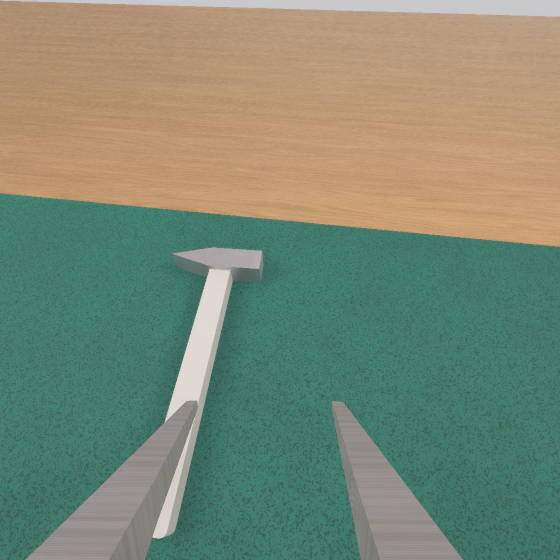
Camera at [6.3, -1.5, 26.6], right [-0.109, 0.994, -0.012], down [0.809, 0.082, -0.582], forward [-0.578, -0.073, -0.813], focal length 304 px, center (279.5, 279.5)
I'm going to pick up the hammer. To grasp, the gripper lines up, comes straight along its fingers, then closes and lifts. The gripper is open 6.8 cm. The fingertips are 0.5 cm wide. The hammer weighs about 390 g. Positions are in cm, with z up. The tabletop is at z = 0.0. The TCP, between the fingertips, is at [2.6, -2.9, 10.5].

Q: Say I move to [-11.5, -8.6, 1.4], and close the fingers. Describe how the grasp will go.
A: It's held firmly, and lifts cleanly.
